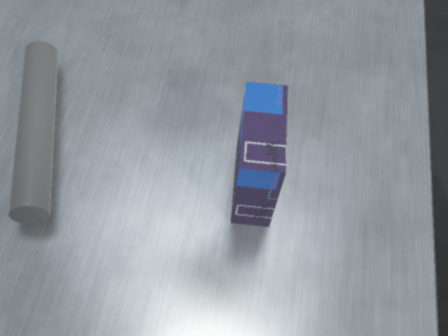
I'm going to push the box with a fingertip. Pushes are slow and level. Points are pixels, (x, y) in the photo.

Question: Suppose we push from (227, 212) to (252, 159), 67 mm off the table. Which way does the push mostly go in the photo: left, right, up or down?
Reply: up

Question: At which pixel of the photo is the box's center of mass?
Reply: (258, 156)

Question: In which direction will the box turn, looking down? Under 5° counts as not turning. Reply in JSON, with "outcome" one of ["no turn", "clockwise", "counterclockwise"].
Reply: {"outcome": "no turn"}
